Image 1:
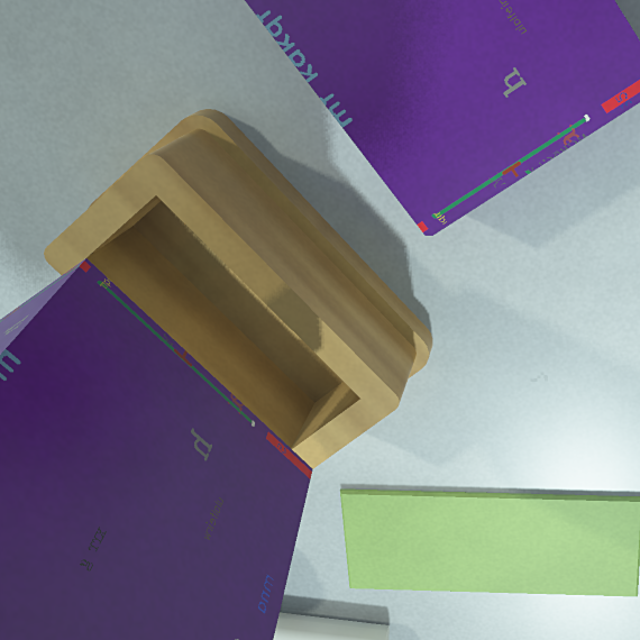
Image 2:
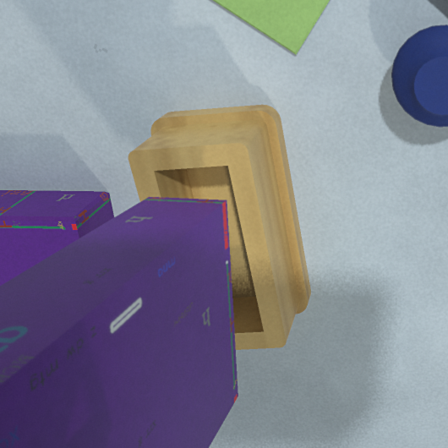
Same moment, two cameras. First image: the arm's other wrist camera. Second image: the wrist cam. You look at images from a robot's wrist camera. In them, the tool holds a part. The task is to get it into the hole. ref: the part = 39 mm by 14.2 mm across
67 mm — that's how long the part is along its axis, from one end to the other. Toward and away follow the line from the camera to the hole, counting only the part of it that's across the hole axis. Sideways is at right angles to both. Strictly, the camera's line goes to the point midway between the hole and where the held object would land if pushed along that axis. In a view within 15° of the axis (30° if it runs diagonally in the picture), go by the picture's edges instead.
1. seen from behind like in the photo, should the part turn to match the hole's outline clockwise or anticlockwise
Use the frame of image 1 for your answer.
anticlockwise

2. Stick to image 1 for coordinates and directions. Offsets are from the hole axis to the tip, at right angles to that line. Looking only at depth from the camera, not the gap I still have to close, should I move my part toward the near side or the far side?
Toward the near side.

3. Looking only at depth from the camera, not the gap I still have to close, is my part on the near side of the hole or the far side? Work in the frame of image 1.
It's on the far side.

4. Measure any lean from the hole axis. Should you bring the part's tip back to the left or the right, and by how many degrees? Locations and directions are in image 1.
The right, 8.5°
